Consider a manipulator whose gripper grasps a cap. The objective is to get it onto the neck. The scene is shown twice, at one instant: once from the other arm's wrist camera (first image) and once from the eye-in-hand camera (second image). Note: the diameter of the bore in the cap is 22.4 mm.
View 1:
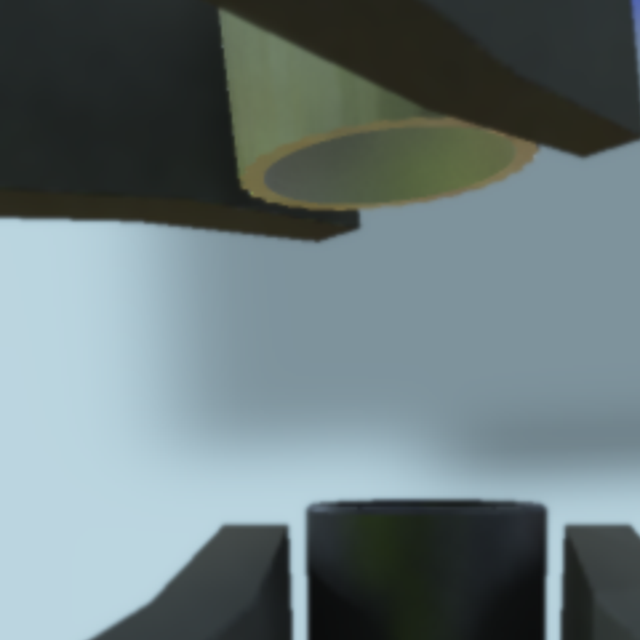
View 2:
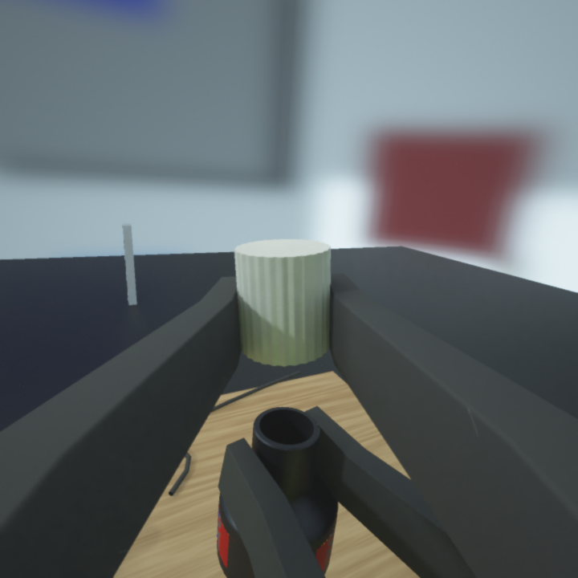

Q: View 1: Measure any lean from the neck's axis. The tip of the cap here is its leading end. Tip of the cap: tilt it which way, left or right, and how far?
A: 6.4° to the left

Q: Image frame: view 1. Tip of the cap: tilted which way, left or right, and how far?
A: 6.4° to the right

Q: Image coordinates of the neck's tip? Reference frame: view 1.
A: [426, 503]

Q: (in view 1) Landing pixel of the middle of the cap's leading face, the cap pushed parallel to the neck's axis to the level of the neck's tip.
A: [391, 503]

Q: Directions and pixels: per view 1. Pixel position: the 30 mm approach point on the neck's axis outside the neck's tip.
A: [426, 159]

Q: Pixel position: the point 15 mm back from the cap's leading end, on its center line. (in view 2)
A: [284, 297]

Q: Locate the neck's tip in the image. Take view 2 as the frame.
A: [286, 425]

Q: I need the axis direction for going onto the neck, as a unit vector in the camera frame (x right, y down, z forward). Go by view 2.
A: [-0.09, 0.96, 0.26]

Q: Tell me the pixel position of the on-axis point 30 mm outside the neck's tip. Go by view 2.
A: [295, 341]

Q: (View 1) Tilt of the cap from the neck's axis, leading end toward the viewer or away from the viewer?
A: toward

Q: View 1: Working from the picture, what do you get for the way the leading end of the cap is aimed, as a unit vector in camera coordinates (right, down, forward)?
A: [0.11, 0.99, 0.07]

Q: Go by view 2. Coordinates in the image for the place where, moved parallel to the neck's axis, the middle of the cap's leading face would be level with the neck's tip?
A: [276, 427]

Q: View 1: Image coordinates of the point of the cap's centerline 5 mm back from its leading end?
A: [383, 111]

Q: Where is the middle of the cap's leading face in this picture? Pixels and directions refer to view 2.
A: [285, 343]

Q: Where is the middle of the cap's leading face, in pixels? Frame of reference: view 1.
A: [390, 169]

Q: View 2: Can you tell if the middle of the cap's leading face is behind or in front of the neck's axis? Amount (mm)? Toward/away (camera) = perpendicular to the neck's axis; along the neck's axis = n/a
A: in front, 1 mm

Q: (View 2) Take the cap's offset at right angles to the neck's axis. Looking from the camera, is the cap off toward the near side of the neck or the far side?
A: Near side
